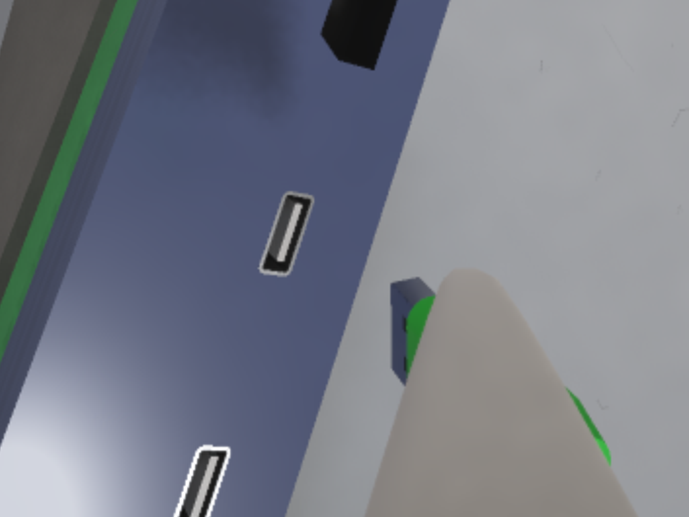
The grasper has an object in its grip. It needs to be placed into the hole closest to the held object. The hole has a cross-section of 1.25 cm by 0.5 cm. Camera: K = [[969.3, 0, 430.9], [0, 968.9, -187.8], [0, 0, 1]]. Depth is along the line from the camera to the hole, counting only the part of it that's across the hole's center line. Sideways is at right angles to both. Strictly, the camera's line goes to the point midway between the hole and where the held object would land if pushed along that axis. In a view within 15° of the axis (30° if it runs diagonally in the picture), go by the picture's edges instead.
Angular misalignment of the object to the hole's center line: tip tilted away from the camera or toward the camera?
away
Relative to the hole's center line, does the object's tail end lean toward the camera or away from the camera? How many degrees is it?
toward, 7°
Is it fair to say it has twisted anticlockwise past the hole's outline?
Yes
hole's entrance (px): x=286, y=233
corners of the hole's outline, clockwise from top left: x=286, y=194, x=311, y=198, x=287, y=273, x=261, y=269
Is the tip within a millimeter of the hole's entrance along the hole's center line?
no
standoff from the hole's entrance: 36.0 mm
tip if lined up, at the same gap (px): x=392, y=333
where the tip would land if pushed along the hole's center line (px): x=298, y=225
